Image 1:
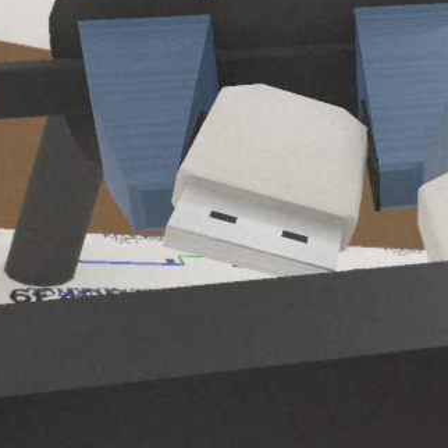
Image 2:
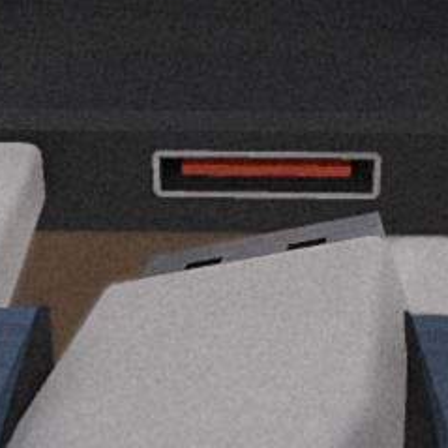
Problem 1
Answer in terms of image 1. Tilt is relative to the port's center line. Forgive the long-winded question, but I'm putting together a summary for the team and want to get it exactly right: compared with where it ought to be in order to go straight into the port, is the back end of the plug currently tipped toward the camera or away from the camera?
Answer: Toward

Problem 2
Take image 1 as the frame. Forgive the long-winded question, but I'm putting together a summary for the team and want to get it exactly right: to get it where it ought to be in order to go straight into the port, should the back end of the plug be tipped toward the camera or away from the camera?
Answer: Away

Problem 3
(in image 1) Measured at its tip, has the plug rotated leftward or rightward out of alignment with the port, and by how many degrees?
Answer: Leftward, 9°

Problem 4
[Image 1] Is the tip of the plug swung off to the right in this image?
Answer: No.

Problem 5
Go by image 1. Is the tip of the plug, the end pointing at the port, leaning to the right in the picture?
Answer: No
